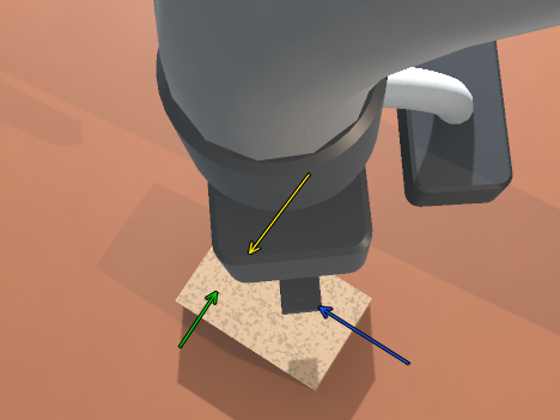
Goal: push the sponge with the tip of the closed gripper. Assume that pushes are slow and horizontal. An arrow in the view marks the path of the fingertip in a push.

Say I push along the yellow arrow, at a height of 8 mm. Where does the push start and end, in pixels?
From (309, 174) to (249, 252)

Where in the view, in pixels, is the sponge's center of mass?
(275, 302)

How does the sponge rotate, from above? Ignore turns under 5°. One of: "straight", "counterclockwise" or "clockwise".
counterclockwise
